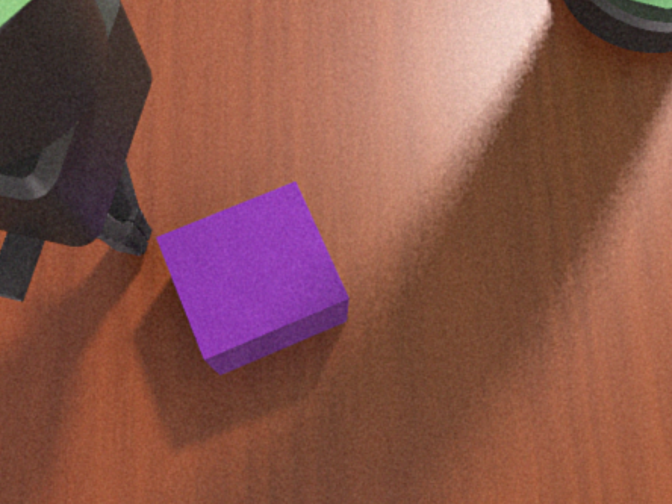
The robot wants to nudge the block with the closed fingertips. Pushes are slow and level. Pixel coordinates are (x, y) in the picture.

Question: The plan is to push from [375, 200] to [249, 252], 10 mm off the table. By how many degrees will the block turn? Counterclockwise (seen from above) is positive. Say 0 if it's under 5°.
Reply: 31
